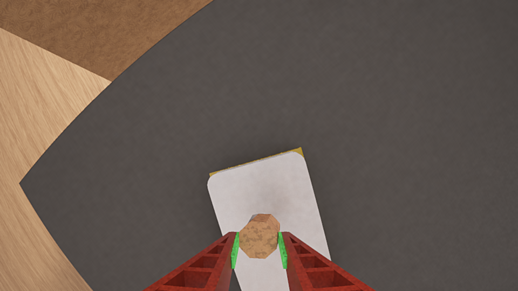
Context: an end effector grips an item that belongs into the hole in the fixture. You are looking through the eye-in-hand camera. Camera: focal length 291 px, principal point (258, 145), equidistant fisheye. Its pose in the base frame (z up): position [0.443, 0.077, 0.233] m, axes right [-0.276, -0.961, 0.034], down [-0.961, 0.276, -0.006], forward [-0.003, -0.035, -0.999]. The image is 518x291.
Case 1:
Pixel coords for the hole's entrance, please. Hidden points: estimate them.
(261, 226)
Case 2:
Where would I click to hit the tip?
(264, 229)
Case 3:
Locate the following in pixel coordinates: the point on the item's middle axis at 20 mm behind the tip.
(261, 234)
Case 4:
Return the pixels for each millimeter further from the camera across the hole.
1.3
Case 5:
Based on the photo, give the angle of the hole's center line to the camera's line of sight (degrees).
17.1
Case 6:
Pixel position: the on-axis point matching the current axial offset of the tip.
(259, 238)
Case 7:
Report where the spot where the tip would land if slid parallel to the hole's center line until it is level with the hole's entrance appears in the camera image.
(265, 217)
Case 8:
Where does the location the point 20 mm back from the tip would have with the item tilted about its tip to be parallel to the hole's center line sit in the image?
(263, 239)
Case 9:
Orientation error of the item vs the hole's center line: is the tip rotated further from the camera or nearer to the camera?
further
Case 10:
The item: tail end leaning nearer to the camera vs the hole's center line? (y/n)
yes
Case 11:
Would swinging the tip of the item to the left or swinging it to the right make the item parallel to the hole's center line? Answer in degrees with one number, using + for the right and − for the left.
-4.4
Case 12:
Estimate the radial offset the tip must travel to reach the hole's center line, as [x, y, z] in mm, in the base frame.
[-5.8, 4.7, -0.4]
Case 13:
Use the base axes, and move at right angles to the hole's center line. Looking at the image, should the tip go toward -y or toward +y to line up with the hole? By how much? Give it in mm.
4.7 mm +y
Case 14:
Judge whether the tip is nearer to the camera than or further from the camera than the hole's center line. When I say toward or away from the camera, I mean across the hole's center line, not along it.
nearer
